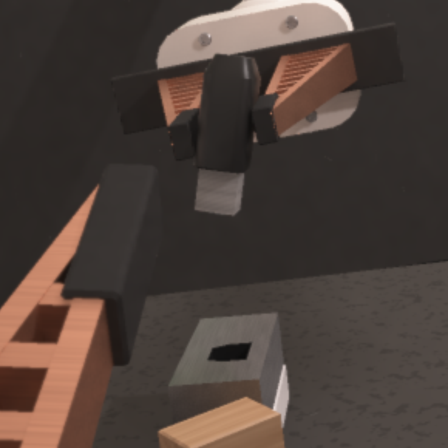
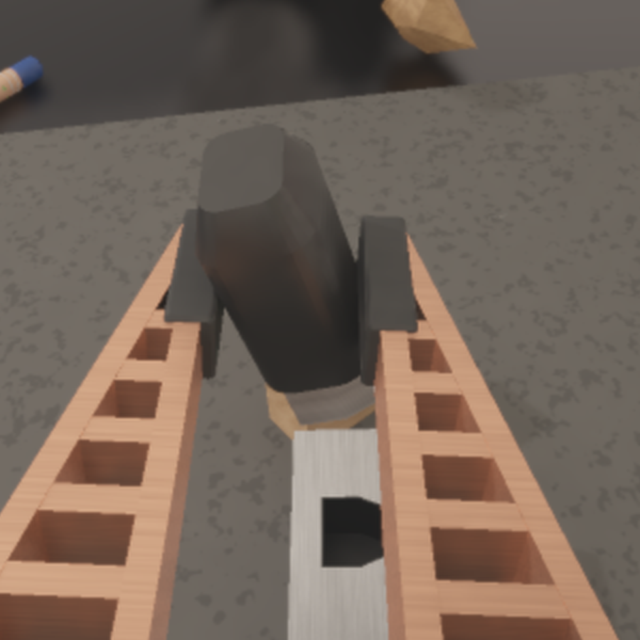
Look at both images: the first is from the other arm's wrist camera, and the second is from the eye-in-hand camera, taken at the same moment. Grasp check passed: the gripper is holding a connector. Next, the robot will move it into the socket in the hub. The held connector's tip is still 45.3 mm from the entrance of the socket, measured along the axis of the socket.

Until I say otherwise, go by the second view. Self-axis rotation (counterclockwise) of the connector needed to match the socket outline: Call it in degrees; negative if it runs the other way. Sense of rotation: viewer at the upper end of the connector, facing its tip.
0
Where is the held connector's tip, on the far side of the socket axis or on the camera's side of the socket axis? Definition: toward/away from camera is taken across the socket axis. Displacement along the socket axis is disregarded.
camera's side
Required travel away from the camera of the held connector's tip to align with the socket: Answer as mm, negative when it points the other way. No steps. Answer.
1.8
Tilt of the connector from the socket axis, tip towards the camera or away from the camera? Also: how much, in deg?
6° away
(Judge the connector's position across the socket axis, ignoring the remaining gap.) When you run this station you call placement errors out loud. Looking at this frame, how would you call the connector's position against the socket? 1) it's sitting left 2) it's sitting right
1
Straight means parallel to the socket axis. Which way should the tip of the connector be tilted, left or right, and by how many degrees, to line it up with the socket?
Left, 13 degrees
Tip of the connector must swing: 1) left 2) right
1
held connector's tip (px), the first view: [217, 210]
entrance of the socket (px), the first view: [229, 352]
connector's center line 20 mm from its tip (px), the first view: [224, 145]
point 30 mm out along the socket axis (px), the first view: [218, 260]
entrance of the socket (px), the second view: [353, 530]
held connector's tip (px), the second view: [338, 380]
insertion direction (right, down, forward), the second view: [0.07, 0.78, 0.63]
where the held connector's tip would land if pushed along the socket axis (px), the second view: [347, 539]
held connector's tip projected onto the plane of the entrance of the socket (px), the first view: [234, 349]
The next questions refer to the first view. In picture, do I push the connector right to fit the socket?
No
